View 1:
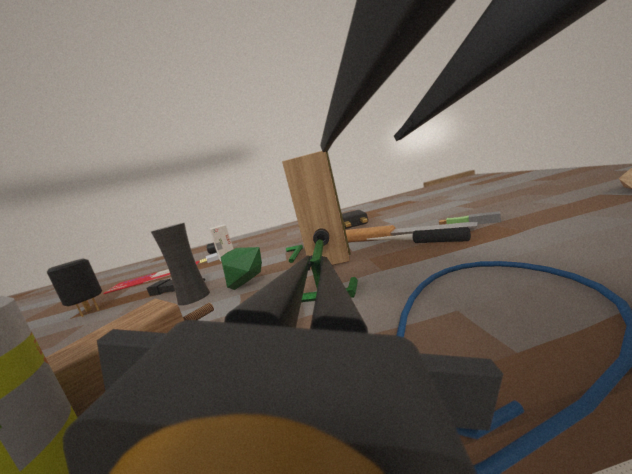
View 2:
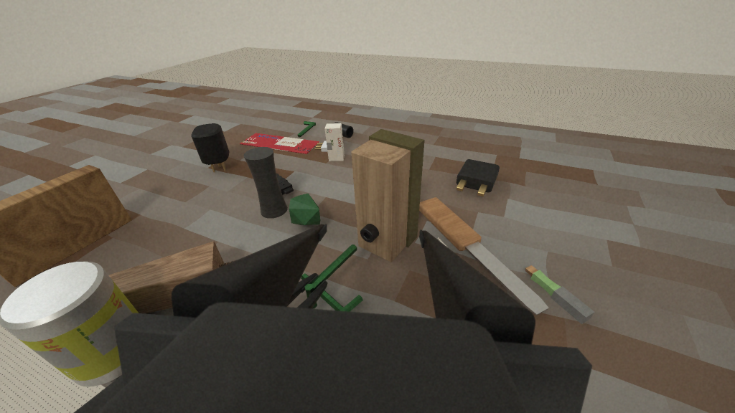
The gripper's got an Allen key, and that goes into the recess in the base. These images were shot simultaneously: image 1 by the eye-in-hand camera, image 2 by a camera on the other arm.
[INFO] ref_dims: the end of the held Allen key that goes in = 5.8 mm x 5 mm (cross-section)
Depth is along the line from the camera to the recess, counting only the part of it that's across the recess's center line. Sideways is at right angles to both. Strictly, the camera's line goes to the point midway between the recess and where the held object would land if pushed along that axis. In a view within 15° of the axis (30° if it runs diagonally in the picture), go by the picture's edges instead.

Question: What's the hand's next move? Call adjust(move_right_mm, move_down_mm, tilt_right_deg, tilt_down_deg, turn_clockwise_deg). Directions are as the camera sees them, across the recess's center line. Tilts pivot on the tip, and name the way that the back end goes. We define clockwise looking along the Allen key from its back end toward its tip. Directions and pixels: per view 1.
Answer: adjust(0.1, 0.2, 0, 0, 0)
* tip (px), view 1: (320, 242)
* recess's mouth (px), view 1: (321, 238)
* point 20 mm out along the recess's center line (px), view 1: (319, 245)
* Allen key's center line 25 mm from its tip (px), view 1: (317, 252)
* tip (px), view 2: (354, 247)
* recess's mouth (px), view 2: (366, 236)
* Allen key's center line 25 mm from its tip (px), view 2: (332, 267)
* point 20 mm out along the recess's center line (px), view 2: (350, 251)
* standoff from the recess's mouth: 15.0 mm
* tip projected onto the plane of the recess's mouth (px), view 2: (366, 235)
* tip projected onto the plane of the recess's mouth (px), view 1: (321, 238)
